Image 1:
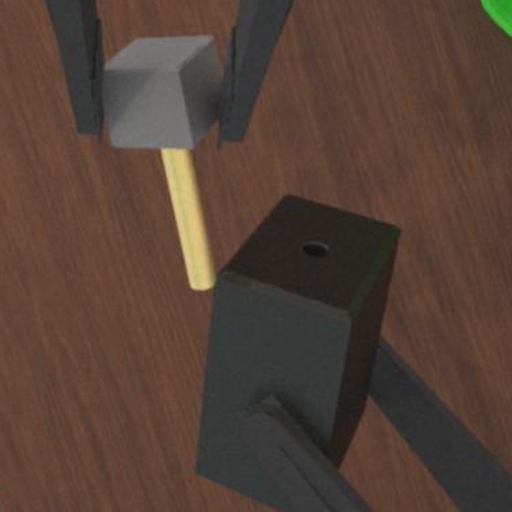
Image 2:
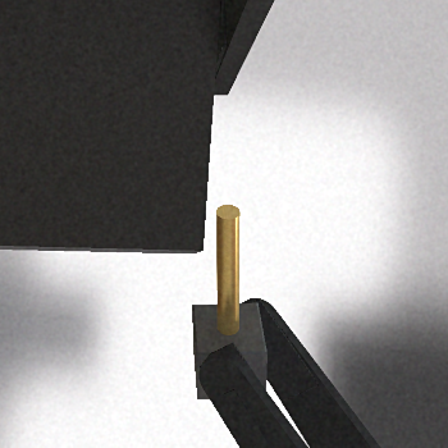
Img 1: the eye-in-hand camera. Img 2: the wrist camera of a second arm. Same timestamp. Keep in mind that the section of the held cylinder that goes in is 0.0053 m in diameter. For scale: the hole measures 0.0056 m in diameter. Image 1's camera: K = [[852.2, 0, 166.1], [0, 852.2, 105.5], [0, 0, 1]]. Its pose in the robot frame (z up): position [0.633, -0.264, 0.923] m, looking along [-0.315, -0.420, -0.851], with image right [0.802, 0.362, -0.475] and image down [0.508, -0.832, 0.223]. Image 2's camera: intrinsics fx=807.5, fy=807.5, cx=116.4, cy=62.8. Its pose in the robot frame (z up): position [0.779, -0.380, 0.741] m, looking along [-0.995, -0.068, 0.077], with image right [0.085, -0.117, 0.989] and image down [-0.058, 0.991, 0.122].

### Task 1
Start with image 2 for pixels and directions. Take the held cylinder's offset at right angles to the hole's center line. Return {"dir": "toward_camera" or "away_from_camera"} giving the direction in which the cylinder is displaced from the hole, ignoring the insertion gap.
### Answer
{"dir": "away_from_camera"}

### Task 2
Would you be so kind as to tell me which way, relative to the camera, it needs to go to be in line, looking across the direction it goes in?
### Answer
Toward the camera

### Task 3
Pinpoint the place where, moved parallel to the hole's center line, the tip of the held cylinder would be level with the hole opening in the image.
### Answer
(229, 198)

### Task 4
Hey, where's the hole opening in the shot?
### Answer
(94, 222)

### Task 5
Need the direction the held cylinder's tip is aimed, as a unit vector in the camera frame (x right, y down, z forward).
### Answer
[-0.06, -0.89, -0.45]

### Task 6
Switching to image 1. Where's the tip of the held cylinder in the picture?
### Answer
(203, 282)

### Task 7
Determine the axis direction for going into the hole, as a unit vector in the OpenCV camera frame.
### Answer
[-0.06, 0.92, 0.39]

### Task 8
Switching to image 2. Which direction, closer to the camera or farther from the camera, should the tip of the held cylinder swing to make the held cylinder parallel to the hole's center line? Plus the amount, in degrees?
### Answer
14° farther

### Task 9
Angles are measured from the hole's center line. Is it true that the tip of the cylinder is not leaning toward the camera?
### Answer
No

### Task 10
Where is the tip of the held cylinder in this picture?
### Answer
(228, 211)

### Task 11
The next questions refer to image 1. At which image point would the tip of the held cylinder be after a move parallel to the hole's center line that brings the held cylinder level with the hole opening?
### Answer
(202, 294)

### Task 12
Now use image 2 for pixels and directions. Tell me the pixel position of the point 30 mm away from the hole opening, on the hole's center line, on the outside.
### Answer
(90, 355)

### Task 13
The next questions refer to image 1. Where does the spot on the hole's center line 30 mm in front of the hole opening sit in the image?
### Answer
(334, 127)

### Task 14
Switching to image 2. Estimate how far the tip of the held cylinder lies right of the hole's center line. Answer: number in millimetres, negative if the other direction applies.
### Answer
27.7

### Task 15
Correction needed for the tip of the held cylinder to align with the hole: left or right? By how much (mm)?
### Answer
27.7 mm left

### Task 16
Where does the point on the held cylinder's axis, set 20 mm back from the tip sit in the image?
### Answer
(228, 281)

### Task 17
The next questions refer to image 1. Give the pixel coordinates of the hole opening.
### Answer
(315, 249)

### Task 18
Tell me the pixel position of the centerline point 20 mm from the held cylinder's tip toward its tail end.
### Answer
(185, 195)

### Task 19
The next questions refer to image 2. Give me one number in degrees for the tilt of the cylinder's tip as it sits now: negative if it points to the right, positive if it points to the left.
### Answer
+5°

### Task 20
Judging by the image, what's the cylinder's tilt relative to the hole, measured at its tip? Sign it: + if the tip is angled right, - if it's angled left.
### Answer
-5°

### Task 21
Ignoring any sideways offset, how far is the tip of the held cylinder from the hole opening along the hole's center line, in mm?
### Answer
3.1 mm
